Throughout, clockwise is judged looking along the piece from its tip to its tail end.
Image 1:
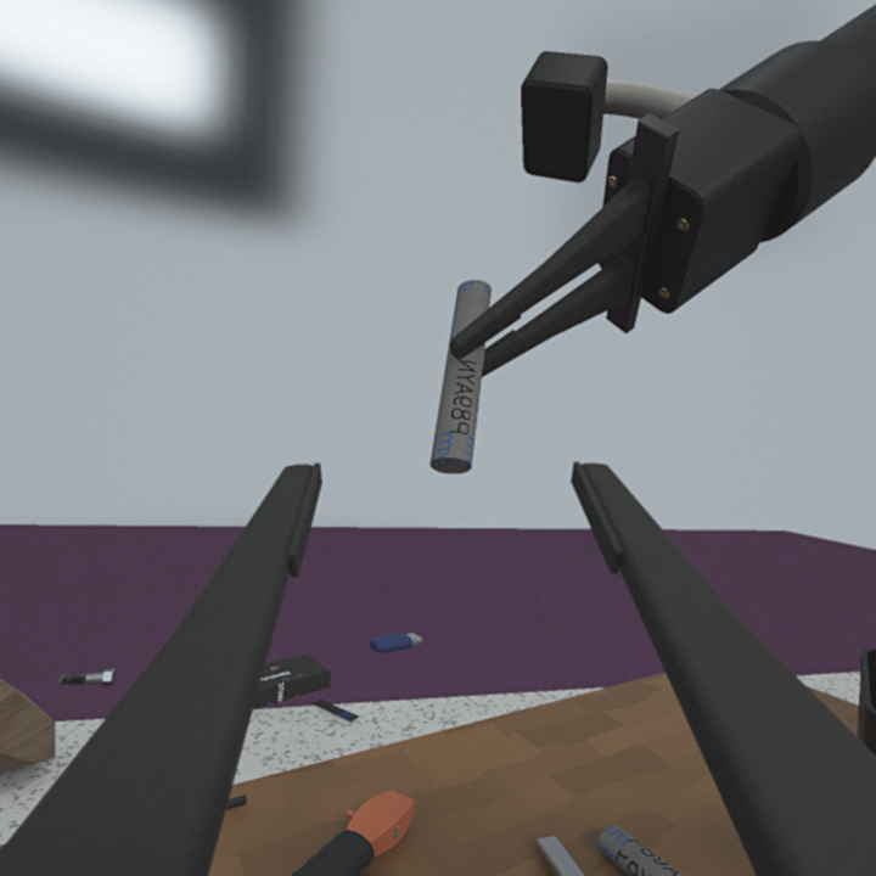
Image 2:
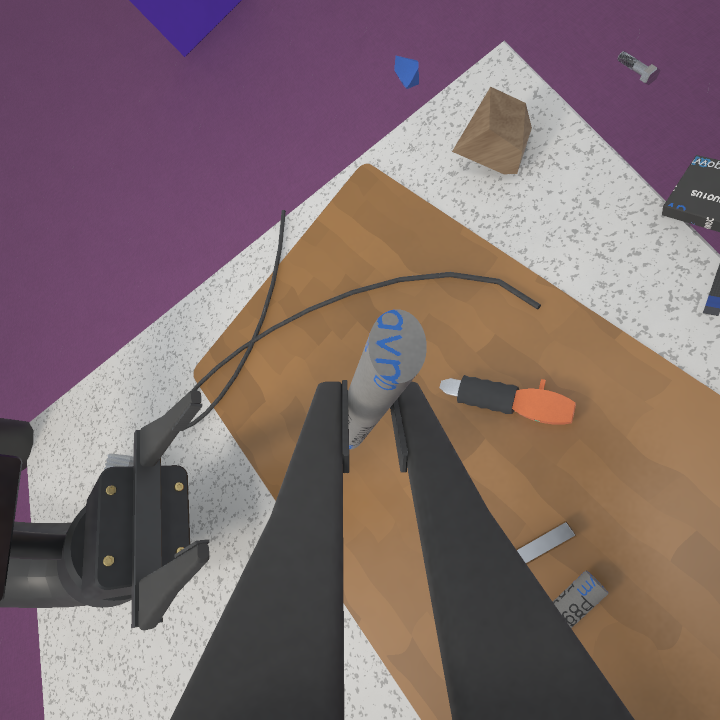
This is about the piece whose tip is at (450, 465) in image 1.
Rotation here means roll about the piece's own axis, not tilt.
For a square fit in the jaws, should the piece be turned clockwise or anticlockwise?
Clockwise

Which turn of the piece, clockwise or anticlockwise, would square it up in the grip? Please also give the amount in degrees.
Clockwise, 5 degrees
